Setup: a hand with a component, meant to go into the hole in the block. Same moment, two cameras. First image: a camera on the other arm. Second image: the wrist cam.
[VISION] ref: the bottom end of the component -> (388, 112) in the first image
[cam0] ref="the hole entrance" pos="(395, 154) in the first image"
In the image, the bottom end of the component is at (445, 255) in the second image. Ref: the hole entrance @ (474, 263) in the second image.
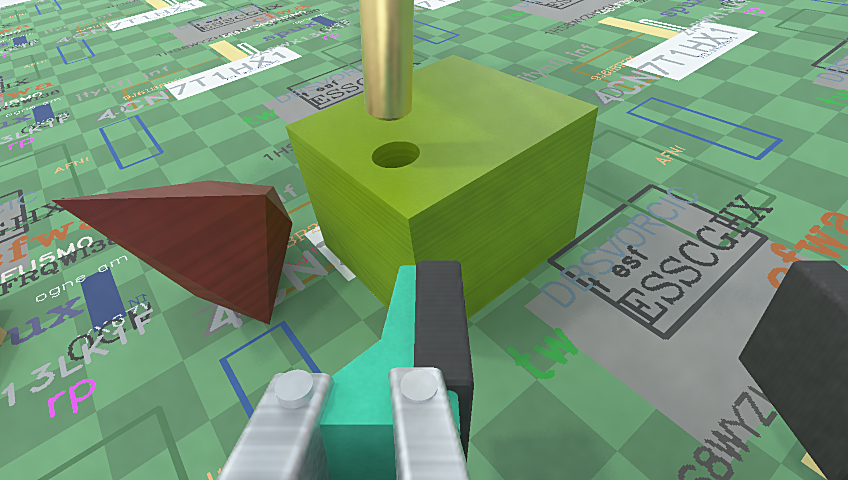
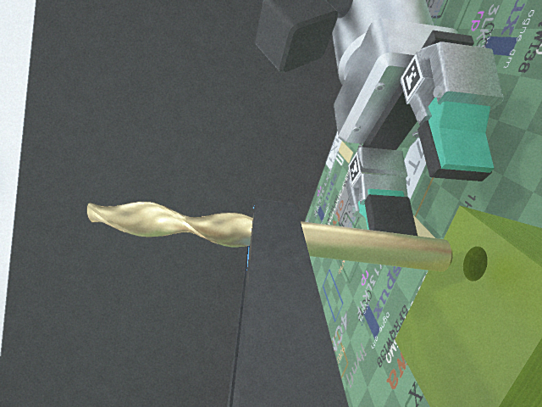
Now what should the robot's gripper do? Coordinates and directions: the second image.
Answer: Swing the component's rear end 6.7° up in the image and 4.8° closer to the camera, pivoting on its leading end. Then guide it straight in.
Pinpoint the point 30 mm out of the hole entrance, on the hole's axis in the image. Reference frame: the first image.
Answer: (376, 31)
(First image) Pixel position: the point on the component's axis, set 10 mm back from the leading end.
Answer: (387, 69)
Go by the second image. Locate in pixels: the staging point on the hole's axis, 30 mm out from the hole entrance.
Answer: (397, 244)
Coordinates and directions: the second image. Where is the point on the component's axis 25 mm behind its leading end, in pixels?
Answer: (375, 247)
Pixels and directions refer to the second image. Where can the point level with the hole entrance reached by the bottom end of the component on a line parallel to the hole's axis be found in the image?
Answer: (475, 263)
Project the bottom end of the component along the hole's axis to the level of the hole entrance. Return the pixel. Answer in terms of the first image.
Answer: (395, 154)
